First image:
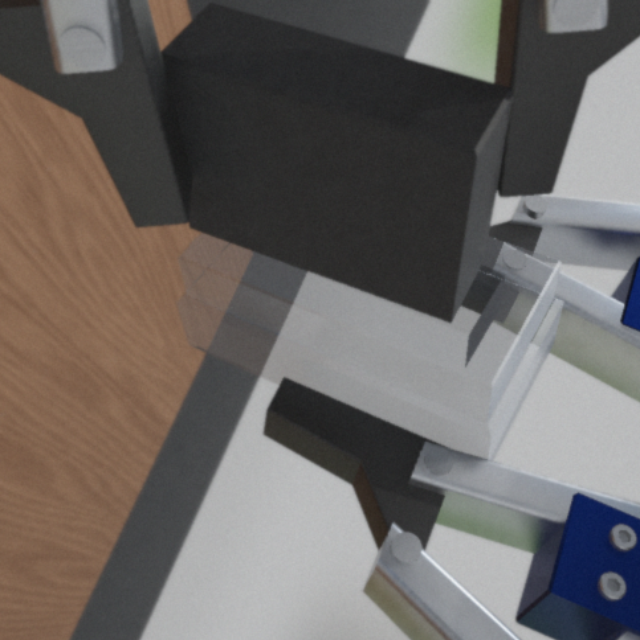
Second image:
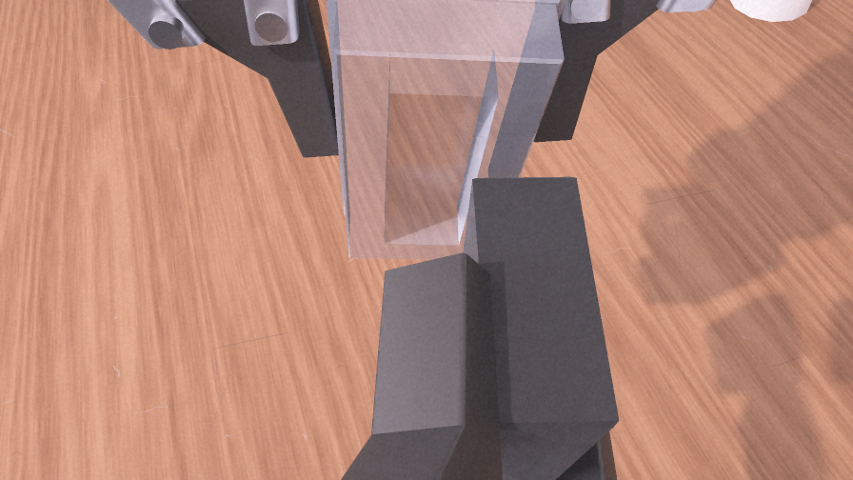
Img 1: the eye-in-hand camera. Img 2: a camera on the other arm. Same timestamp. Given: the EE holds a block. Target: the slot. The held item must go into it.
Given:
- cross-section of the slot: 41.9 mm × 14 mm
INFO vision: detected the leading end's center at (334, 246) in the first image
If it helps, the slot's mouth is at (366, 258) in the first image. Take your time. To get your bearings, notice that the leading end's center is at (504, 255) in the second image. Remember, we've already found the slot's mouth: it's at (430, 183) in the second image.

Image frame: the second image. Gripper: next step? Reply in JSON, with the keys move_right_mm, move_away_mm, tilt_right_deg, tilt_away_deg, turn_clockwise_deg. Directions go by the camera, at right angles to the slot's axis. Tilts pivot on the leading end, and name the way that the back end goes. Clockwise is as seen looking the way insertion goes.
{"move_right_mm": -10.5, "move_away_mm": -0.9, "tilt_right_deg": -1, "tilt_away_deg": 3, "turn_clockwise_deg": 4}

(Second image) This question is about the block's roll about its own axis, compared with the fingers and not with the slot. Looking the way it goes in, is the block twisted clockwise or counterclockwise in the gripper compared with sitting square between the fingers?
It's twisted clockwise in the gripper.

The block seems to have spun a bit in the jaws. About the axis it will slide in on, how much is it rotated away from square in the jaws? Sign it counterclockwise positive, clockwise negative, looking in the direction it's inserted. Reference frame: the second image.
-29°
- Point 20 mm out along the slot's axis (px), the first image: (364, 161)
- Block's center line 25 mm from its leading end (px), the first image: (332, 104)
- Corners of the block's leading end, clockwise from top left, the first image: (234, 180), (478, 263), (448, 321), (195, 229)
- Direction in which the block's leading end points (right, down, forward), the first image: [0.00, 0.60, 0.80]
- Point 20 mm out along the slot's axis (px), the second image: (433, 302)
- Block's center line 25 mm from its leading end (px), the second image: (520, 426)
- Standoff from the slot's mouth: 12.7 mm
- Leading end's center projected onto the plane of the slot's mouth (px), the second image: (498, 183)
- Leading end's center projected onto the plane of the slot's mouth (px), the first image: (338, 303)
